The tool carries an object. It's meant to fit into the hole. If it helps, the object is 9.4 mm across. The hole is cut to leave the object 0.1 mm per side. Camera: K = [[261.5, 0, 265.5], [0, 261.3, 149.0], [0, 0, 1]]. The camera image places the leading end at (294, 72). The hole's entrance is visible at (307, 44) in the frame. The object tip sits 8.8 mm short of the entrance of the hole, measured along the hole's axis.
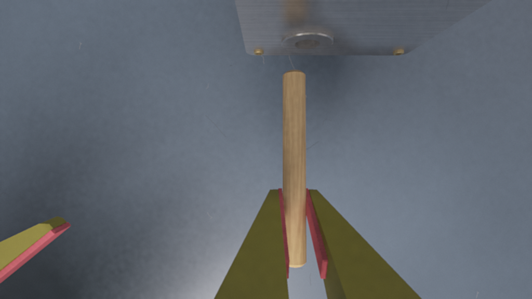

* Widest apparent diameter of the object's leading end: 16 px
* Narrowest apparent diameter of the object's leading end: 6 px
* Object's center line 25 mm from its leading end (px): (294, 132)
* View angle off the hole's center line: 69.9°
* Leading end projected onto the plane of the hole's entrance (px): (294, 51)
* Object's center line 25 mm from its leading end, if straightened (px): (293, 133)
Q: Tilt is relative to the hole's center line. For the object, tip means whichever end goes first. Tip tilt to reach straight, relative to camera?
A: 5.3° toward the camera.
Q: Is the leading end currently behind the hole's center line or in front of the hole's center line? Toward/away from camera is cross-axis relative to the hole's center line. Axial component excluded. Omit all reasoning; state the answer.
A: Behind
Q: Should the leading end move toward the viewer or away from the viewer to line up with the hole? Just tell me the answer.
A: Toward
